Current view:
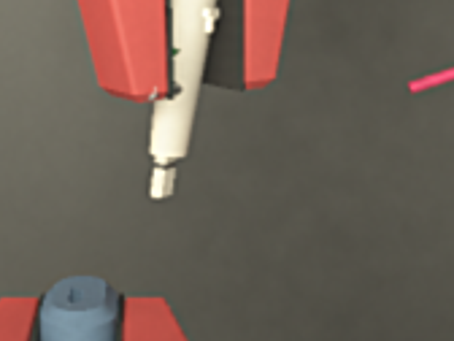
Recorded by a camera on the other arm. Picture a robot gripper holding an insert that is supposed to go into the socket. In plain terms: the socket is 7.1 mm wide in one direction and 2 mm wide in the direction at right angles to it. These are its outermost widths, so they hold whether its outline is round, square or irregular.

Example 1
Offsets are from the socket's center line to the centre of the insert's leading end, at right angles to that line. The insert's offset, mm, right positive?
13.8 mm

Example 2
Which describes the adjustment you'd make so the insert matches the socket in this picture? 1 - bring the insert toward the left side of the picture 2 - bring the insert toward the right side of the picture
1

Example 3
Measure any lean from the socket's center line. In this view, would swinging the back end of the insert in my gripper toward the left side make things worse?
No

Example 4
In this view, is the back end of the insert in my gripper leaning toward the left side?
No

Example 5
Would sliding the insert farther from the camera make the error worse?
Yes

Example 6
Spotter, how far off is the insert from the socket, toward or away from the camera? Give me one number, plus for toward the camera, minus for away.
-28.9 mm
